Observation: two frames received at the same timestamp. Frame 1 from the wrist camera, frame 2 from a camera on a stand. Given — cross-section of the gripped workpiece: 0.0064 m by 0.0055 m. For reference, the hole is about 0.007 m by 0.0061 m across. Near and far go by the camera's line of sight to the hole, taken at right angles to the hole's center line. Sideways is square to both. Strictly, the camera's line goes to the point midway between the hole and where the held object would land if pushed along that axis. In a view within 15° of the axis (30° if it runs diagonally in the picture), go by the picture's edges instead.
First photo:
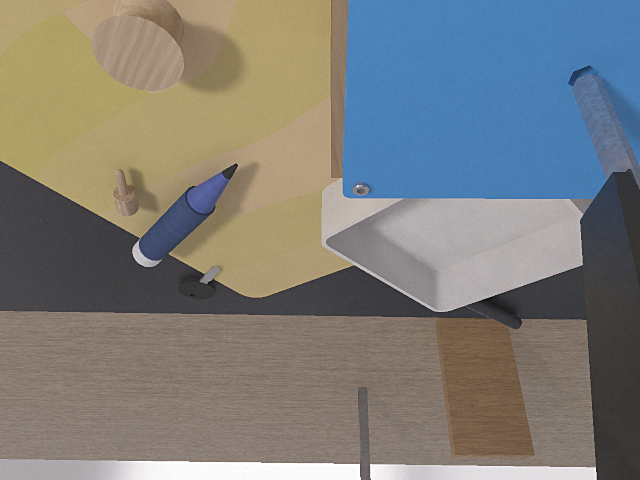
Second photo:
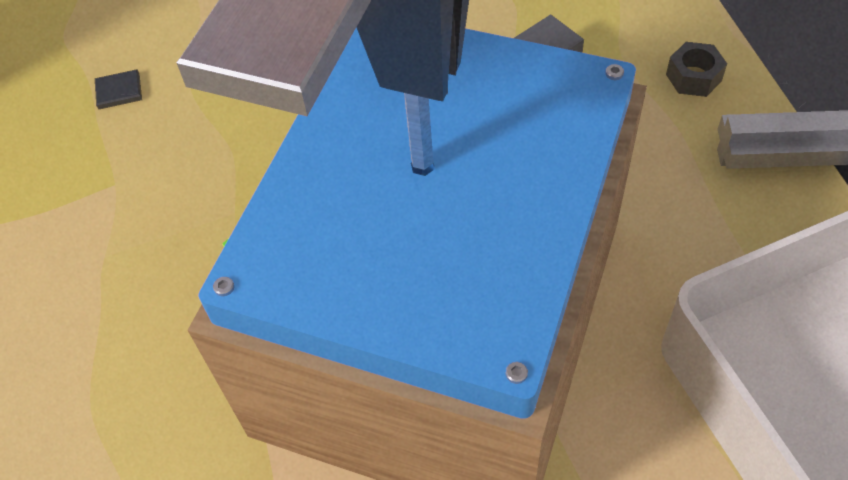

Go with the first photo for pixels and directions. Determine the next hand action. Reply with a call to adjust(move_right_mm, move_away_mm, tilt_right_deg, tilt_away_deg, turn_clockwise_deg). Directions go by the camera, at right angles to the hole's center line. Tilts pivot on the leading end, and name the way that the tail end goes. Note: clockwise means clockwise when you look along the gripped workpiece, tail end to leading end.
adjust(0.0, 0.0, 0, 0, 0)

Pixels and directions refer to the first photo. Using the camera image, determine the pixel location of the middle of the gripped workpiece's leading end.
(585, 83)

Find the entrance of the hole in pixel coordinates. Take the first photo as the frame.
(583, 77)

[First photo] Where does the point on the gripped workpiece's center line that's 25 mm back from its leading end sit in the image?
(618, 161)

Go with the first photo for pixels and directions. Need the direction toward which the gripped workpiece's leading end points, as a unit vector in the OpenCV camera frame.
[0.01, -0.83, 0.56]

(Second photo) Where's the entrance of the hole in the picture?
(422, 166)

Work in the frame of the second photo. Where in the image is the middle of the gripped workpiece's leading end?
(422, 161)

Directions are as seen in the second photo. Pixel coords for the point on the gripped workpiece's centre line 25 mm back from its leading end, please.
(416, 97)

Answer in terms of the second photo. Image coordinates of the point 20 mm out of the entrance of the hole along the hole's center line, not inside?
(418, 116)

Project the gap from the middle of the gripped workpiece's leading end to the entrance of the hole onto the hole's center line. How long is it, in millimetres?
2 mm

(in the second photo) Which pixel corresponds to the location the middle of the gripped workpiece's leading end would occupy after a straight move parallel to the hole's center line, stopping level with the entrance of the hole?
(422, 166)

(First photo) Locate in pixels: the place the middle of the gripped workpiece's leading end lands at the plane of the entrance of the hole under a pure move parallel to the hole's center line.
(583, 77)
